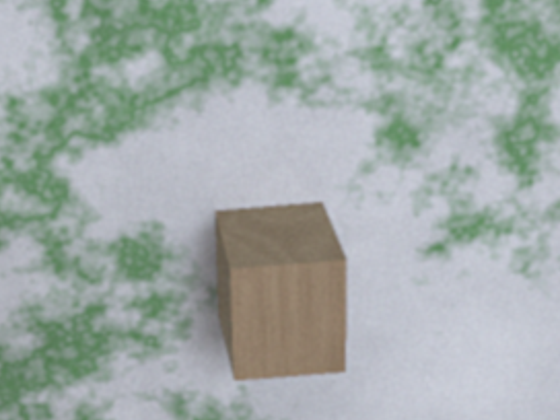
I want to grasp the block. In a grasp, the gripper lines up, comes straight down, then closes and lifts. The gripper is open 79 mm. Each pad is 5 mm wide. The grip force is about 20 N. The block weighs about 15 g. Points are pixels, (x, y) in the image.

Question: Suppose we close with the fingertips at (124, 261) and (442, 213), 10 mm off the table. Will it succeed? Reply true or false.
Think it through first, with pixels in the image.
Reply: Way in: clear.
The fingers overlap it by 18 mm from their tips.
Width at the pads: 27 mm
Once gripped, the pads press on it head-on.
Weight: about 15 g
Center of mass: (279, 289), 13 mm horizontally from the middle of where it's gripped
The pads can hold that.
Answer: true
